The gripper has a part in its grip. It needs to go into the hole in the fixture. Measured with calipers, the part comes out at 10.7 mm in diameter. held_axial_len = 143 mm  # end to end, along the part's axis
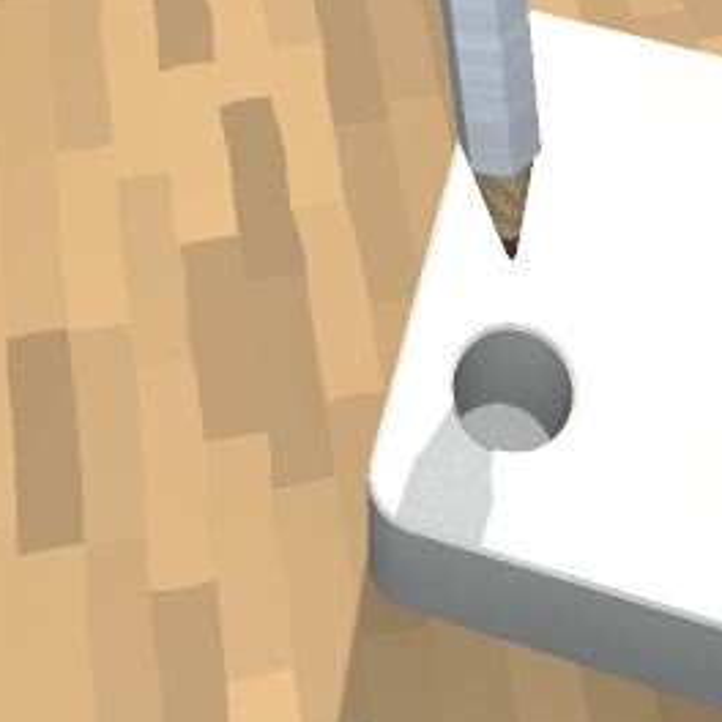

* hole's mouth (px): [513, 388]
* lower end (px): [511, 256]
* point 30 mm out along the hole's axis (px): [530, 291]
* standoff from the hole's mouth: 6 mm
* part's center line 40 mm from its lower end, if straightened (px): [535, 106]
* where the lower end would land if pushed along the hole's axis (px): [508, 276]
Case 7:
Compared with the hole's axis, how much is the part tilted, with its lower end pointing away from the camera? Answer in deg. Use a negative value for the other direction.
-13
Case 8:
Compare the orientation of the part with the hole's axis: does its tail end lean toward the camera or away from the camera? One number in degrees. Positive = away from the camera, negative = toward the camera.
13
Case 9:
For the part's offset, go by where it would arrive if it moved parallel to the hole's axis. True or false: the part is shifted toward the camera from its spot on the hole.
False
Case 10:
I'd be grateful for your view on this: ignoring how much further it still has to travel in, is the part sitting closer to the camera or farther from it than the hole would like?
farther
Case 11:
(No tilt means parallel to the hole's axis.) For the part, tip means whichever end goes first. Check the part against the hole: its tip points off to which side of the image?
Right
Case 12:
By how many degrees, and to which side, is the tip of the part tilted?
10° to the right
